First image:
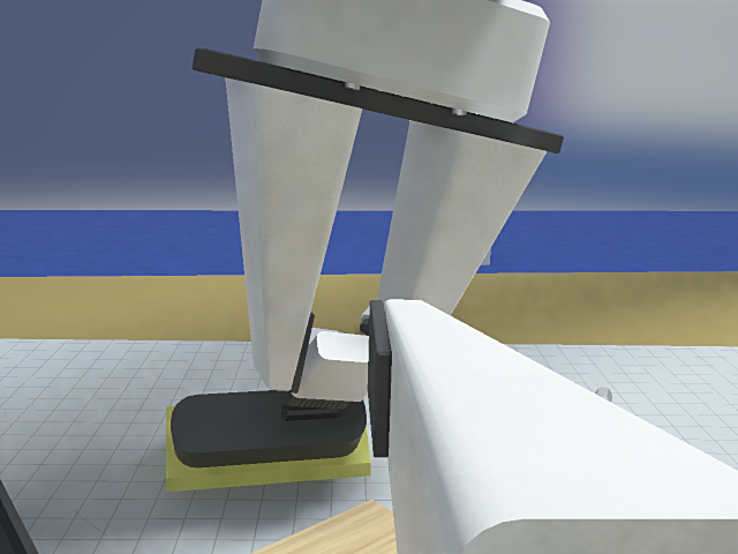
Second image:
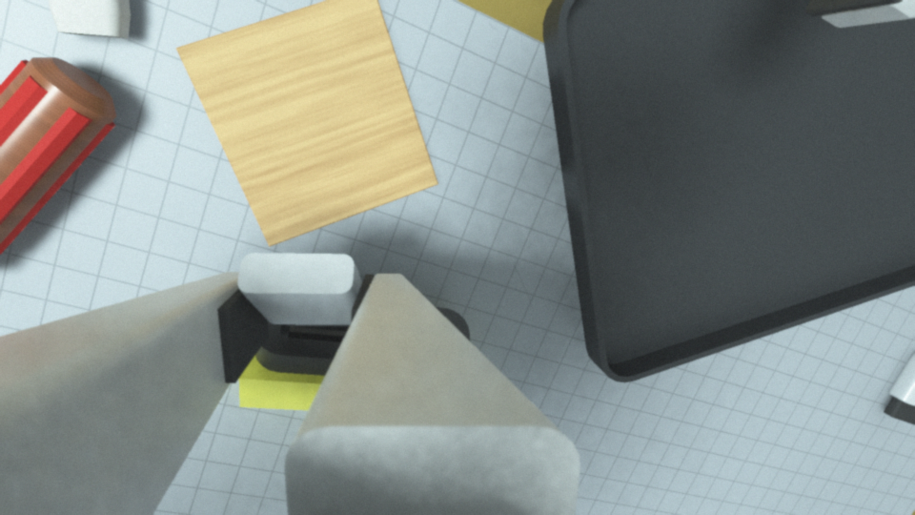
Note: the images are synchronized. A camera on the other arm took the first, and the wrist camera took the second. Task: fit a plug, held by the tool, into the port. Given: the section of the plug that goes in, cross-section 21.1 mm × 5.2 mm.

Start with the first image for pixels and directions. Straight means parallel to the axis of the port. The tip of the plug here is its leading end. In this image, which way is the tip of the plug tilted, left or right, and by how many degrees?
Left, 13 degrees
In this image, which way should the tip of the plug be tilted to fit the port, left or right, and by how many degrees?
Right, 13 degrees
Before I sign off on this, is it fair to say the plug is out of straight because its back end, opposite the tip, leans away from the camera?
Yes
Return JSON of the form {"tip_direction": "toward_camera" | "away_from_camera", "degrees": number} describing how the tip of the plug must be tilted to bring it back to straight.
{"tip_direction": "away_from_camera", "degrees": 11}
